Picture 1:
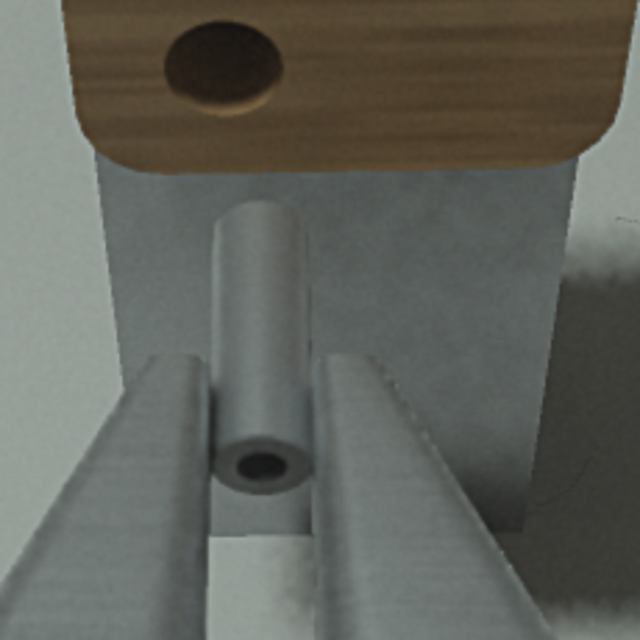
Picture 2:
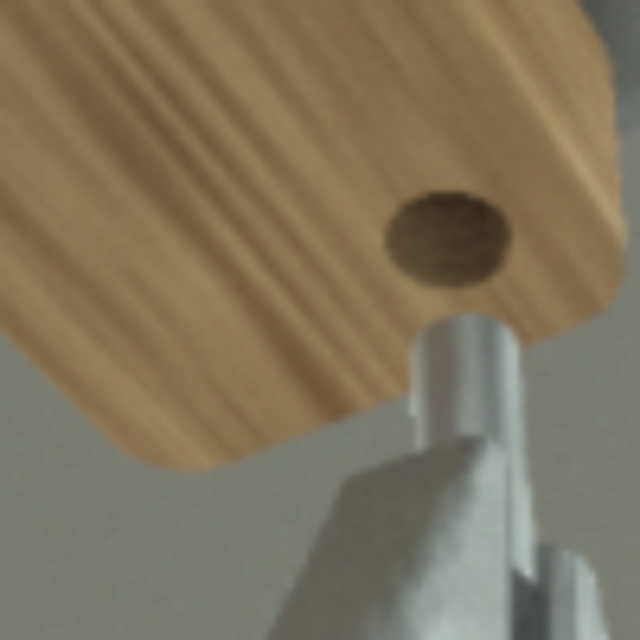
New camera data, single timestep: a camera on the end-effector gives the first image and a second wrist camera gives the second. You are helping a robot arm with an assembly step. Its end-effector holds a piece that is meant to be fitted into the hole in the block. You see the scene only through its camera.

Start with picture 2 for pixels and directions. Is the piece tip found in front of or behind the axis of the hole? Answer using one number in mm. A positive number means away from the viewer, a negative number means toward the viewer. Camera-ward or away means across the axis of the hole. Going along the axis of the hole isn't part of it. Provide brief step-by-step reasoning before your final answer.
Picture 2: leading end at [465, 352], hole at [448, 241]
Picture 1: leading end at [260, 234], hole at [223, 69]
Let g be the gap along the axis, d the offset away from picture 2's camera, and s the offset to the right in picture 2
s ≈ 1.2 mm
In picture 2 it looks 7.6 mm out along the axis: 0.66 g + 0.75 d = 7.6
In picture 1 it looks 12.4 mm out along the axis: 0.63 g - 0.34 d + 0.7 s = 12.4
Solving: g = 16.1 mm, d = -4.1 mm
So: -4.1
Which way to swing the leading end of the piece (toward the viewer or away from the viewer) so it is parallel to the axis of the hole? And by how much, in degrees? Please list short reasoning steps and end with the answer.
If it were straight, the piece would be seen about 44° from end-on
It's seen about 43° from end-on
Its tail end leans 44 - 43 = 1° toward the viewer, so its leading end points away from the viewer
So: toward, 1°
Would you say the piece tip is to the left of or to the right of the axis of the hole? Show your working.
Leading end at [465, 352], hole at [448, 241]
Gap along the axis ≈ 16.2 mm
Pushed straight in, it lands at [465, 199]
Its miss has a component of 16.1 px to the right
Scale that way ≈ 13.33 px/mm
Offset = 16.1 / 13.33 = 1.2 mm
So: right
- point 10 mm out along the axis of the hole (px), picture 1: [222, 151]
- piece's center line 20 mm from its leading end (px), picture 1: [261, 442]
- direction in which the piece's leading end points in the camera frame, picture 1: [0.00, -0.80, 0.61]
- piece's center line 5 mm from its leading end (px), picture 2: [468, 403]
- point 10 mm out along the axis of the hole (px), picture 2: [448, 333]
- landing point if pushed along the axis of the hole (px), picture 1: [261, 97]
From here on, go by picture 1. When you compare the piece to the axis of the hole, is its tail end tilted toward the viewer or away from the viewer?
away
